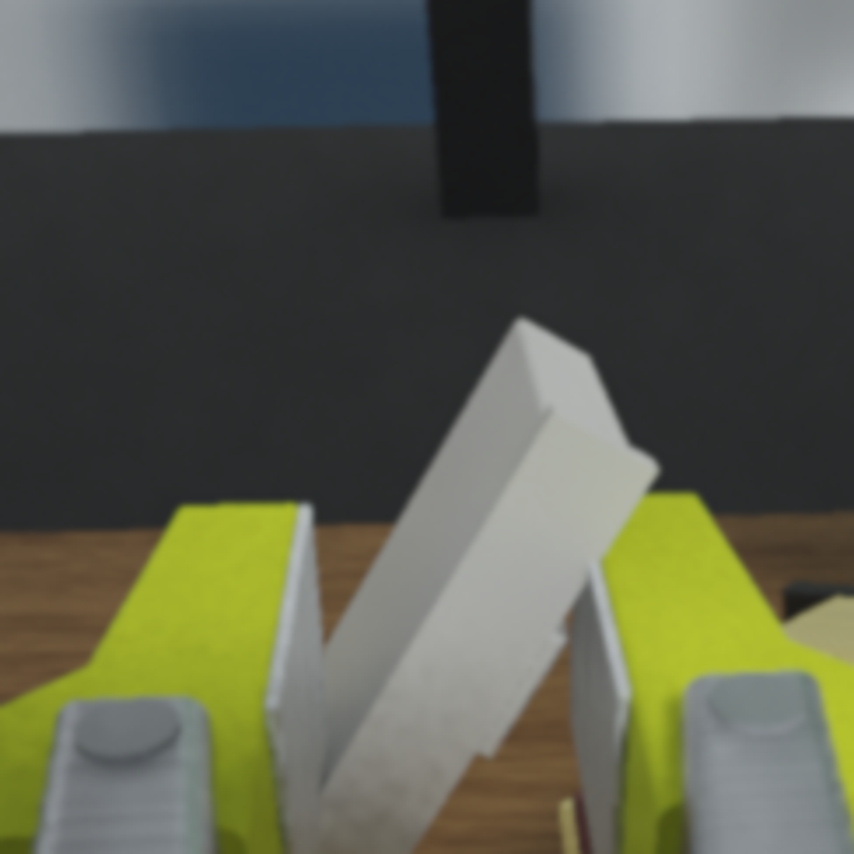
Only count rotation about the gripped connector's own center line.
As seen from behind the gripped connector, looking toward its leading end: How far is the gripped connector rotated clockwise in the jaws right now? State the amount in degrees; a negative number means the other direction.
31
